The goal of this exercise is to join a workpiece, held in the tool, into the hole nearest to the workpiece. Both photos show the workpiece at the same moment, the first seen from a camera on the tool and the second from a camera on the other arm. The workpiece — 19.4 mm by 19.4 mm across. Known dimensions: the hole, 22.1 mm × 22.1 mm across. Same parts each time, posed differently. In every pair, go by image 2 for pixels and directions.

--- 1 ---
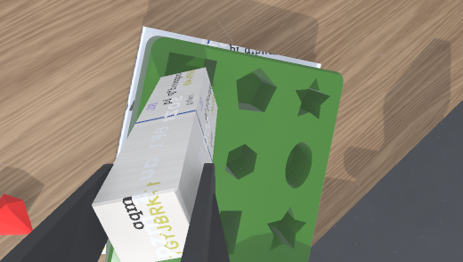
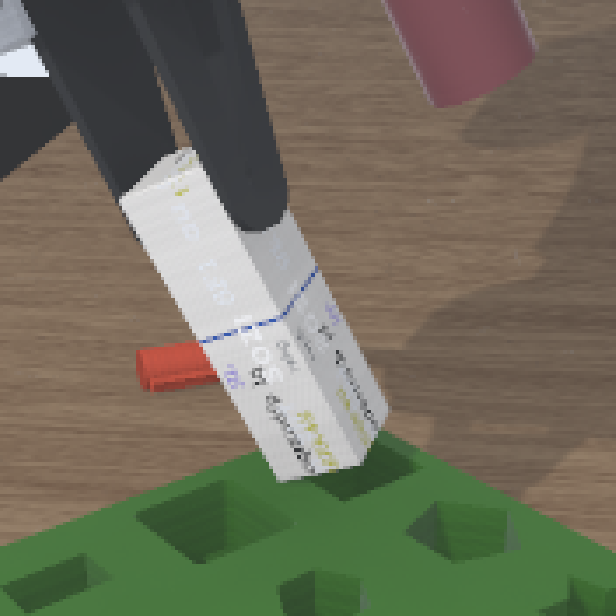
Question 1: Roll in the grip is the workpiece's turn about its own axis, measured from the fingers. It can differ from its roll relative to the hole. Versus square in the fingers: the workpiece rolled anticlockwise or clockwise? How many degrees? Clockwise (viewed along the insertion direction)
Anticlockwise, 13 degrees
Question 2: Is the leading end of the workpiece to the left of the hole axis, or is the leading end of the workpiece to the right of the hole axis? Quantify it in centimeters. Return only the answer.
Left, 0.30 cm
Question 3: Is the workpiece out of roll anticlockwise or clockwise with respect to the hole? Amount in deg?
Anticlockwise, 29 degrees
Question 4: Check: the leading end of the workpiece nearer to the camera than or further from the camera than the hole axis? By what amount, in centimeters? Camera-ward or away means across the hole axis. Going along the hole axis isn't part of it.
Nearer, 0.25 cm
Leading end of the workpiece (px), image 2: [336, 446]
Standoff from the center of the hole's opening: 0.54 cm

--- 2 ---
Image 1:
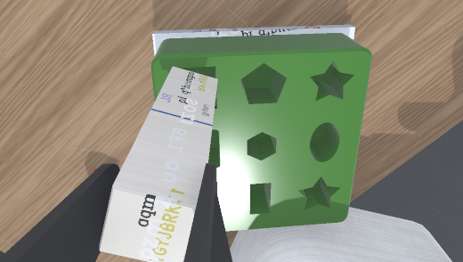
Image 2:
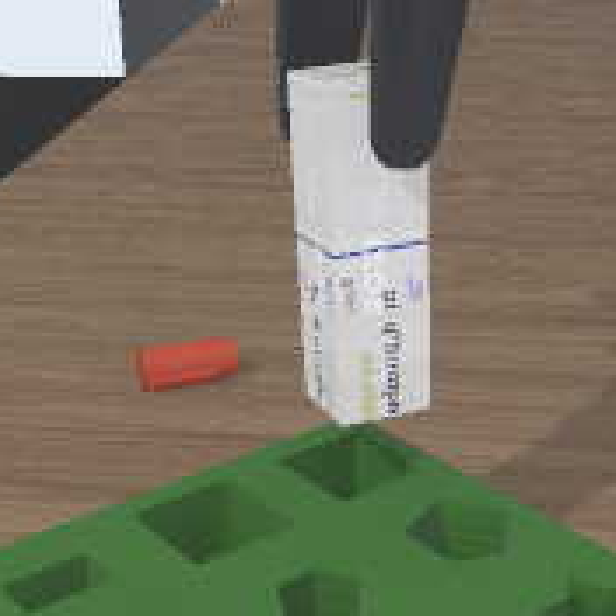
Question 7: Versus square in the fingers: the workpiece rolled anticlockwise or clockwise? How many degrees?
Clockwise, 18 degrees
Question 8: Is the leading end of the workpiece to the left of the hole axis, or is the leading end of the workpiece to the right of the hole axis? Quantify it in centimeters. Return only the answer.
Right, 0.33 cm
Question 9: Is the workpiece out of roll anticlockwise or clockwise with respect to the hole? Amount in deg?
Clockwise, 18 degrees
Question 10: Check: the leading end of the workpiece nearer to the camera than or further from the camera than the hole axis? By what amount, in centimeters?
Further, 0.37 cm
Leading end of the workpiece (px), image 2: [367, 402]
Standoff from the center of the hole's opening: 1.26 cm
